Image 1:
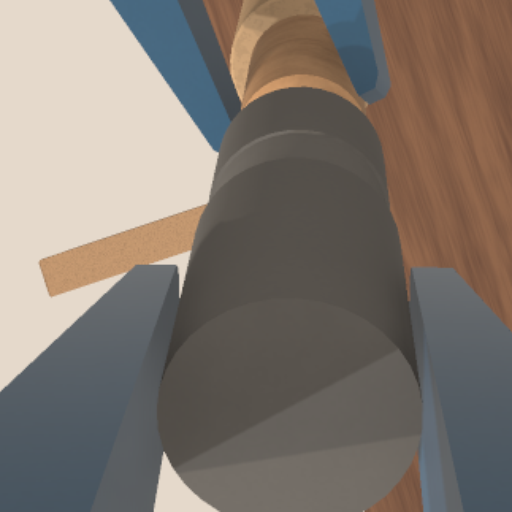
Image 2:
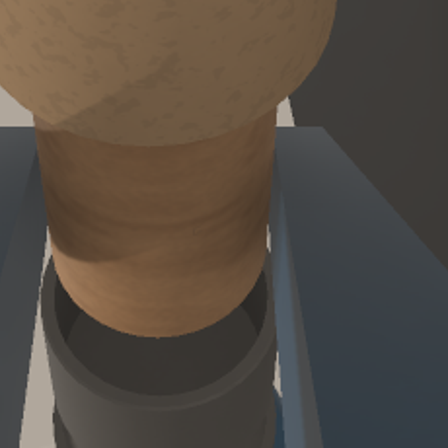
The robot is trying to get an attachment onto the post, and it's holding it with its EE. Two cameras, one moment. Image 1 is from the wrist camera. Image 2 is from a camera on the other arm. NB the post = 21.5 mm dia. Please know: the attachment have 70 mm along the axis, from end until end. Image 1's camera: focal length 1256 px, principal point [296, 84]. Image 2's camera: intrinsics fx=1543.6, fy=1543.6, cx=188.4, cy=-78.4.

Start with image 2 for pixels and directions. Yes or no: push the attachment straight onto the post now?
Yes. It's lined up and straight, so guide it straight on.
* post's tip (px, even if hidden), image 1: [302, 141]
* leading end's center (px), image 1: [301, 164]
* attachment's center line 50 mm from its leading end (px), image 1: [293, 322]
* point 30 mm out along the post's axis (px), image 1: [298, 217]
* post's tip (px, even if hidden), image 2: [159, 246]
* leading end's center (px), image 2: [160, 293]
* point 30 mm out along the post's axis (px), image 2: [163, 372]
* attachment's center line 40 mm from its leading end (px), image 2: [165, 441]
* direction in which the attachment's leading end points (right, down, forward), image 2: [0.00, -0.65, -0.76]
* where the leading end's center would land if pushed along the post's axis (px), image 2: [159, 246]
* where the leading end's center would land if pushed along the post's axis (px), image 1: [302, 141]
